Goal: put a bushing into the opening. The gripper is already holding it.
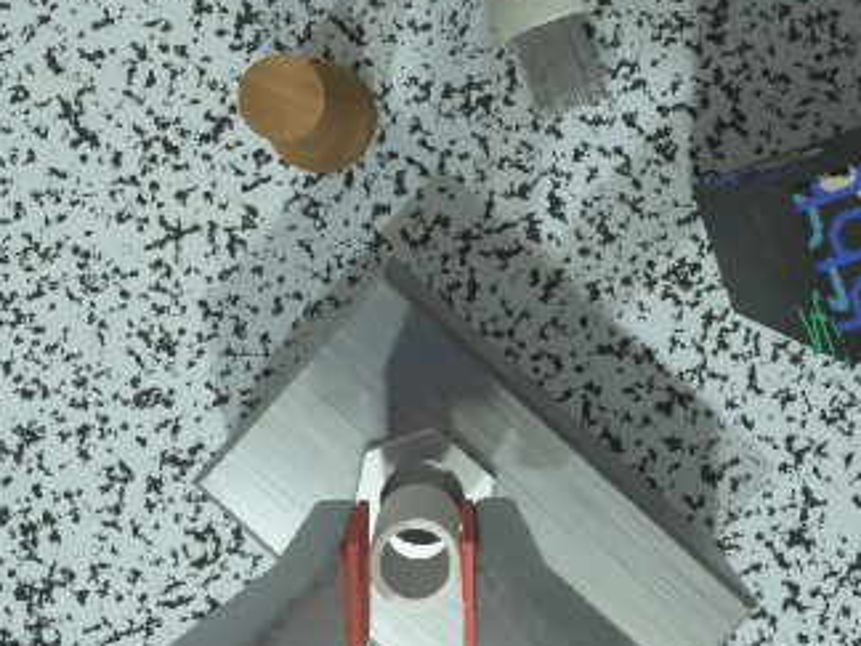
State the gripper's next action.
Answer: It's lined up and straight, so slide it straight in.
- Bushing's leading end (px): (418, 526)
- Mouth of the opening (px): (422, 502)
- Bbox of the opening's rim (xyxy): [379, 459, 465, 545]
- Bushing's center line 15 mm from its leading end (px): (415, 563)
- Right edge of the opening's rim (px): (465, 506)
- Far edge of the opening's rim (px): (418, 545)
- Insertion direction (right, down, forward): [0.01, -0.01, 1.00]
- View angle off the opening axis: 16.0 degrees
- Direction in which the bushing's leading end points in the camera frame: [0.01, -0.01, 1.00]
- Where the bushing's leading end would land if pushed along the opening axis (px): (420, 502)
